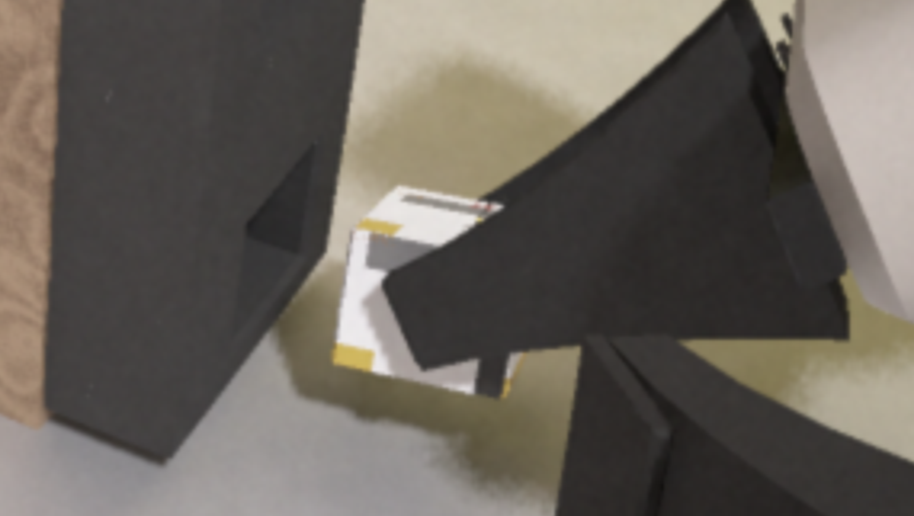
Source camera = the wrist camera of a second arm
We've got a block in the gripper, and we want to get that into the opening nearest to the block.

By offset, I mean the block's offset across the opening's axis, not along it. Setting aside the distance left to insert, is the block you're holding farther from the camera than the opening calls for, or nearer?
Farther

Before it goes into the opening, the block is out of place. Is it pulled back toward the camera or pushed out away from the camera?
Pushed out

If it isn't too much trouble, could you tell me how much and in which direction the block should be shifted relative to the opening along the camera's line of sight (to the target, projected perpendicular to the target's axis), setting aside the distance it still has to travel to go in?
4 mm toward the camera

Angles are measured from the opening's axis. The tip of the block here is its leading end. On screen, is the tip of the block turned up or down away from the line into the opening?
down
